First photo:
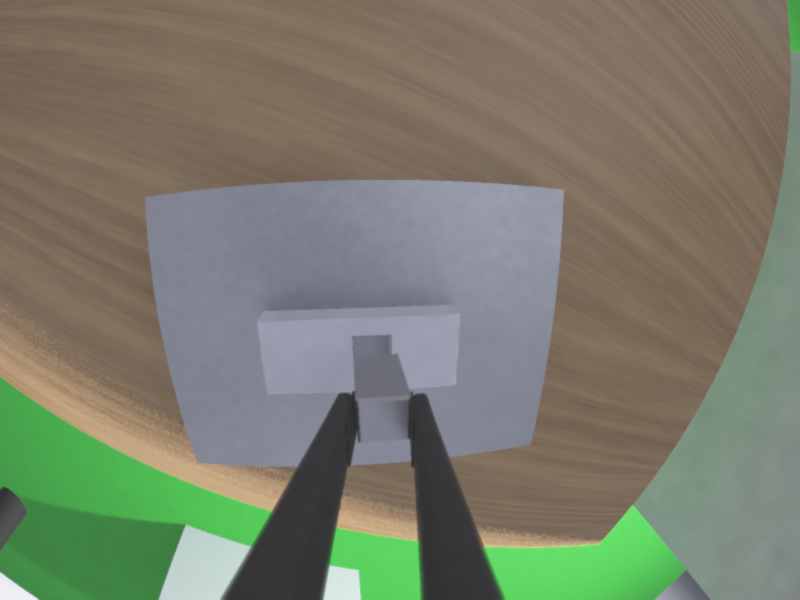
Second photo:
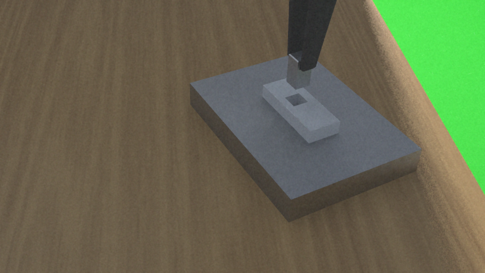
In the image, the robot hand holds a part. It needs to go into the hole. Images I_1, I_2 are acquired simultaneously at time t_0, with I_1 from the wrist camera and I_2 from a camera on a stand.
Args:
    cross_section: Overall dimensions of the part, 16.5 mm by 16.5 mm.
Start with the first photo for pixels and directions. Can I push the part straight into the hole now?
Yes. It's lined up and straight, so guide it straight in.
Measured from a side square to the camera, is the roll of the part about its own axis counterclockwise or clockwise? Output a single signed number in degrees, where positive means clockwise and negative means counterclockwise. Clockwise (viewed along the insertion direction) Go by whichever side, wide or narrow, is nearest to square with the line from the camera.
7
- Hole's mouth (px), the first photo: (372, 353)
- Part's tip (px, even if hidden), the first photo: (375, 373)
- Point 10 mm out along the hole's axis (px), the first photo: (374, 363)
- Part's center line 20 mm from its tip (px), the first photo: (380, 400)
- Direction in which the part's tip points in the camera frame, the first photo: [-0.13, -0.27, 0.95]
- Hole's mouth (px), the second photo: (296, 99)
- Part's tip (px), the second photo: (297, 84)
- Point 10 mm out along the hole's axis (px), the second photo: (297, 91)
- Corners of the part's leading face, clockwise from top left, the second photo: (287, 82), (300, 78), (308, 85), (295, 89)
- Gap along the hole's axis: 0.019 m
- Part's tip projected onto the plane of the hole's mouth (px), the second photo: (296, 99)
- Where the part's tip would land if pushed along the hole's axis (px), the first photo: (372, 353)
